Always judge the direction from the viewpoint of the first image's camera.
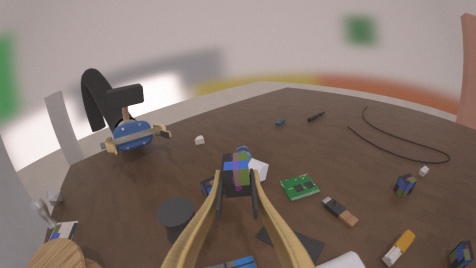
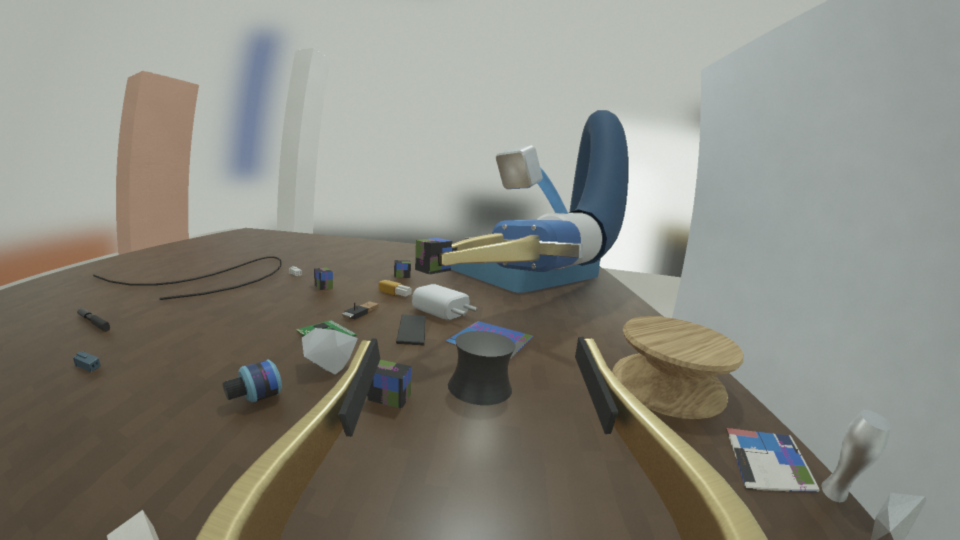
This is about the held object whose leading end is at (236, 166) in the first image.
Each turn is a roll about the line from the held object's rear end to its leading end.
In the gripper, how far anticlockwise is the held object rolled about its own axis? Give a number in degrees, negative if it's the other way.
+6
